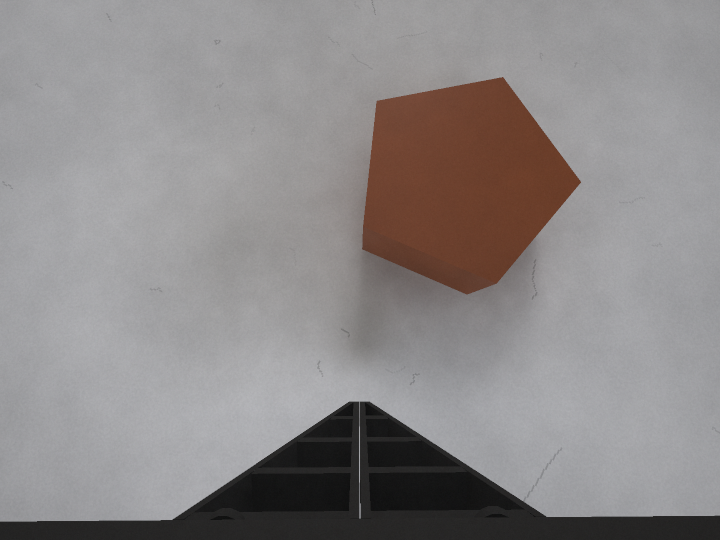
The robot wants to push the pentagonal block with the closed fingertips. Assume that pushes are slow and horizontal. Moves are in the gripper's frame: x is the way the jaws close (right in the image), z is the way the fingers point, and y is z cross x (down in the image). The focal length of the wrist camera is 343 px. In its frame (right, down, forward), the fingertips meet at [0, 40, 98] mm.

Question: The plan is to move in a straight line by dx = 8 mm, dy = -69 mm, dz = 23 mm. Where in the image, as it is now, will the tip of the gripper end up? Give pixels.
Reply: [382, 174]

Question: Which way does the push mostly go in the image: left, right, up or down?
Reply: up

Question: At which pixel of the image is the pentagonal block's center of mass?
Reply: [451, 189]

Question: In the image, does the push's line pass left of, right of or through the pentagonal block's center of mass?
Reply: Left of it

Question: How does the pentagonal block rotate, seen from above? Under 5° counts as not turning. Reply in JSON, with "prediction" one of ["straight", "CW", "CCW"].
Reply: {"prediction": "CW"}

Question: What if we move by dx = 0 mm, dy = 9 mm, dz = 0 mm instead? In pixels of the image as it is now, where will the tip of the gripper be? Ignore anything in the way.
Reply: [359, 441]

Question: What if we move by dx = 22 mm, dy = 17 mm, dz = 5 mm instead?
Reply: [431, 451]

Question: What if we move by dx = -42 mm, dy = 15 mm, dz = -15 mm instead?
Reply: [187, 505]

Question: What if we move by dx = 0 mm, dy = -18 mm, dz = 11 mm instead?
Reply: [358, 337]
